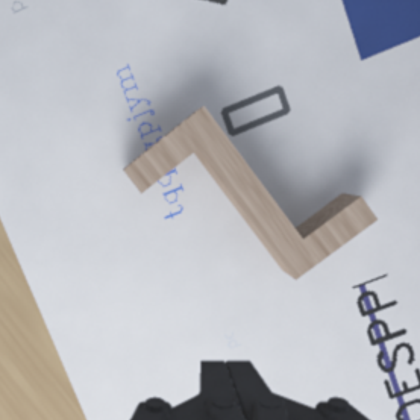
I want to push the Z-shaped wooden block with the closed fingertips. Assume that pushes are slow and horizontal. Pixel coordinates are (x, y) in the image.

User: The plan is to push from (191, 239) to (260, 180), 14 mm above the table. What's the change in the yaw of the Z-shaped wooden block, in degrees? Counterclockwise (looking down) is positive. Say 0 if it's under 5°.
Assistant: 0
